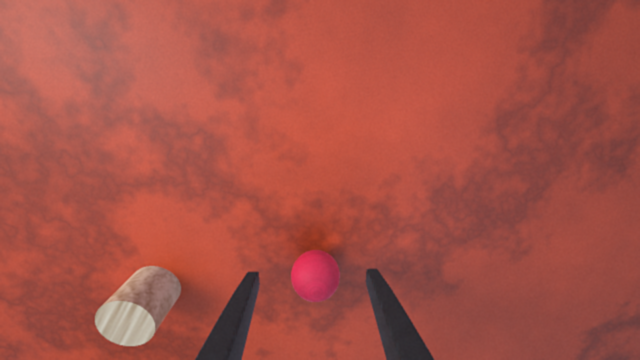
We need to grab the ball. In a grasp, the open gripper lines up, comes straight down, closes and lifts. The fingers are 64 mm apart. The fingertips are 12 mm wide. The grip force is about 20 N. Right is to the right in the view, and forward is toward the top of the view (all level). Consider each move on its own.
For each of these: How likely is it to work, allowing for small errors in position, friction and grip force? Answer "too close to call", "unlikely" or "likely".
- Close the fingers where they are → likely
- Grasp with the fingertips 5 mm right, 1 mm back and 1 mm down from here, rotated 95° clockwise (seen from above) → likely
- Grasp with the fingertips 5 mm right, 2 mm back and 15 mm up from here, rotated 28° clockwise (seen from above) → unlikely
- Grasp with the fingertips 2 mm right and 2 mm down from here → likely
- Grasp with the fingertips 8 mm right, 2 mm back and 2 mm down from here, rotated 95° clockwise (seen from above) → likely
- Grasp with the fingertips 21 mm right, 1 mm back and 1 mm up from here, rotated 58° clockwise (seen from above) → unlikely
